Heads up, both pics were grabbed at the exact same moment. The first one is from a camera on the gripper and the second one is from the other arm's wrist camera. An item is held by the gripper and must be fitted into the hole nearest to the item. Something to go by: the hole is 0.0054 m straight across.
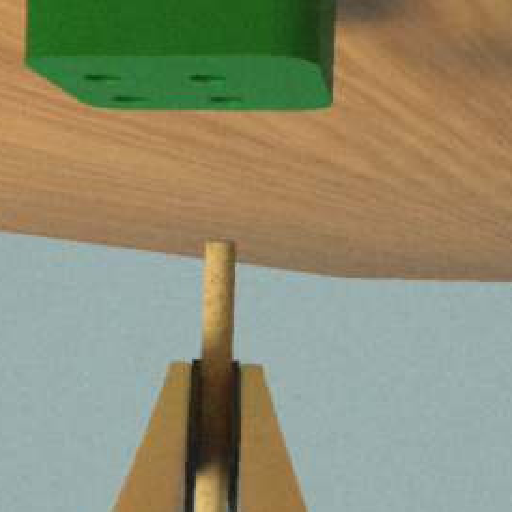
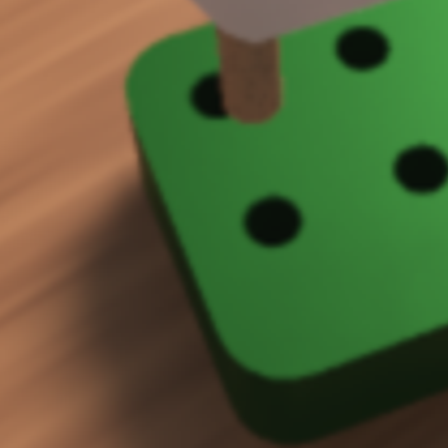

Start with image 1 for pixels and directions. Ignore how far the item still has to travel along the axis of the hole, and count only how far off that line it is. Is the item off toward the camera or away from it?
away
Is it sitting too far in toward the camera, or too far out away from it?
Too far out away from it
